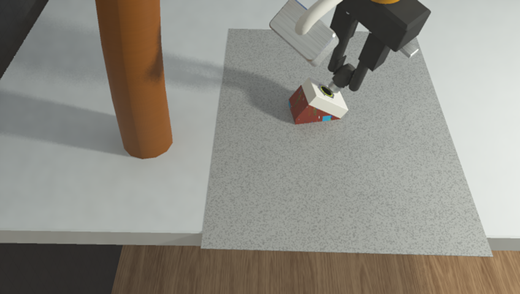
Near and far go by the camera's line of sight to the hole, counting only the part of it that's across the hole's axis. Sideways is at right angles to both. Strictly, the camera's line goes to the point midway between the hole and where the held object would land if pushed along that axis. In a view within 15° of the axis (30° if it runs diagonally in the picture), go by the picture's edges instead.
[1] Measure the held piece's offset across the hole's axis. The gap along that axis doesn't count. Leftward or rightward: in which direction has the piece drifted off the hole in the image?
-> Rightward
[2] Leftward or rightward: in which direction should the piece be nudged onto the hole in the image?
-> Leftward
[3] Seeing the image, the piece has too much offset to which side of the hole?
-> The right
